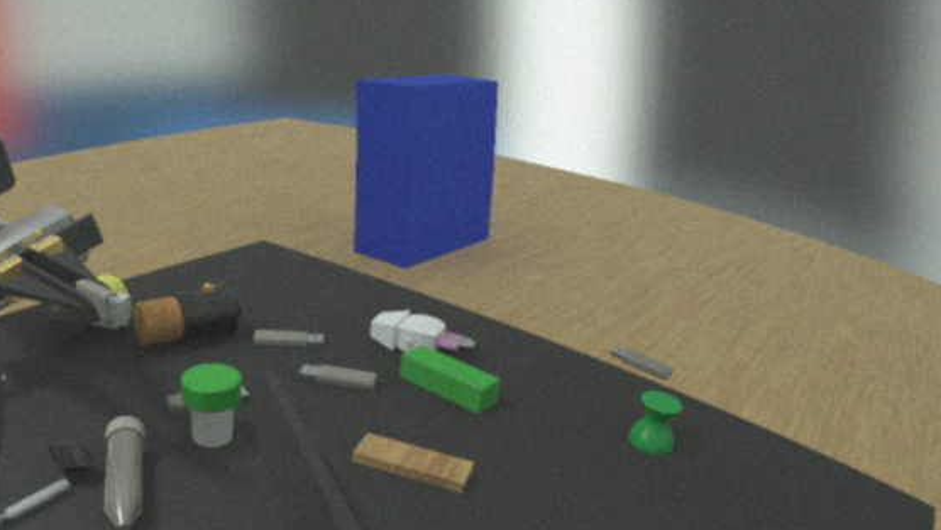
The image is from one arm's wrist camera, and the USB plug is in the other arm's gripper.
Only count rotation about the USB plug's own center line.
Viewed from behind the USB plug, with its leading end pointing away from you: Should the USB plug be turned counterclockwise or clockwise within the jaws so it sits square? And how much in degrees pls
Clockwise, 17 degrees

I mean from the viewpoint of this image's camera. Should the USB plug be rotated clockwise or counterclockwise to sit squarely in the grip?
Counterclockwise

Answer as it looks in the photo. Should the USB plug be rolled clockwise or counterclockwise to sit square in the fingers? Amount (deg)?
Counterclockwise, 17 degrees

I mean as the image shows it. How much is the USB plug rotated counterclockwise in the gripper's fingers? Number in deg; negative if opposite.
-17
